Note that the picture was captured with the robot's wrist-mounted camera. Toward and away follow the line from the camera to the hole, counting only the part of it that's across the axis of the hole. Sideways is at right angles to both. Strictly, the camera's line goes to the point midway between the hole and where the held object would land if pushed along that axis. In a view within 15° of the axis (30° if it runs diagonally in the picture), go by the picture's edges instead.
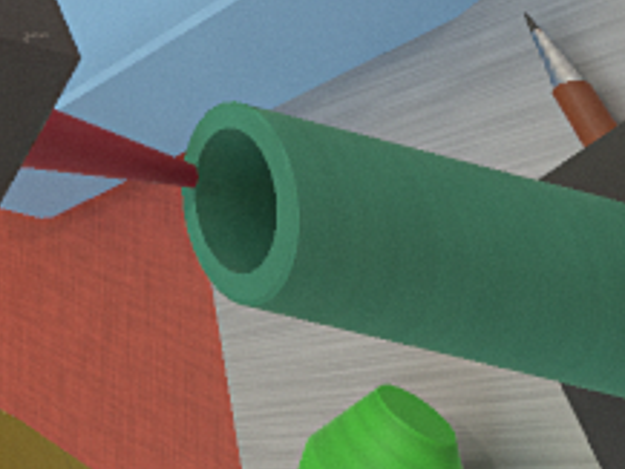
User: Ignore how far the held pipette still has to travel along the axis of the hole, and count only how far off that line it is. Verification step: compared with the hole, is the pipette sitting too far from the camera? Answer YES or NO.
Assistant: YES
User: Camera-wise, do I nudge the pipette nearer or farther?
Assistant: nearer
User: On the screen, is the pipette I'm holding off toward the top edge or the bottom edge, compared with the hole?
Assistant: top
